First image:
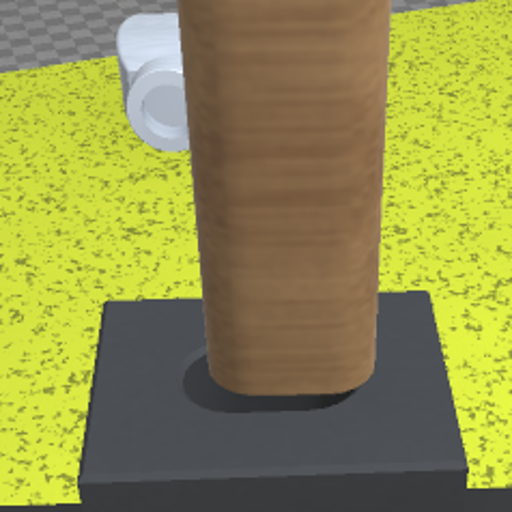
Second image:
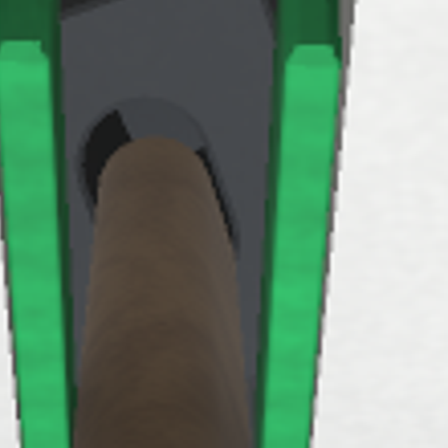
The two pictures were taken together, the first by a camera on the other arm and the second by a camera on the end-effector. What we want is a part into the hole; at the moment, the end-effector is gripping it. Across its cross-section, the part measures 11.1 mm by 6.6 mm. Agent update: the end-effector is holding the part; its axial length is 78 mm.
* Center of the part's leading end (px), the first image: (291, 370)
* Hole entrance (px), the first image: (269, 373)
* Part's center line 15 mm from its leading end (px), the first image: (287, 162)
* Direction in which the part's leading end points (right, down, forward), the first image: [0.01, 0.71, 0.71]
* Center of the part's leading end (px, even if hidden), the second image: (167, 227)
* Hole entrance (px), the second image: (158, 203)
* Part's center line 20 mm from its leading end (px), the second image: (167, 322)
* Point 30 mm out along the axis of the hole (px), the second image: (156, 351)
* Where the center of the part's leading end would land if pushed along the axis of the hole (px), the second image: (167, 226)
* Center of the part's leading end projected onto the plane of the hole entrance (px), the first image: (291, 372)
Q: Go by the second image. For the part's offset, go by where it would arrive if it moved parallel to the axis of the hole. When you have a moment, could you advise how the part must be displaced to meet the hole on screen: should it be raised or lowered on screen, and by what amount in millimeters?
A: Raised, 1 mm
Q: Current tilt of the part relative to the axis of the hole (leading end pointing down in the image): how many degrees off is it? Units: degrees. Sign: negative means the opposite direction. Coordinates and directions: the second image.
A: 0
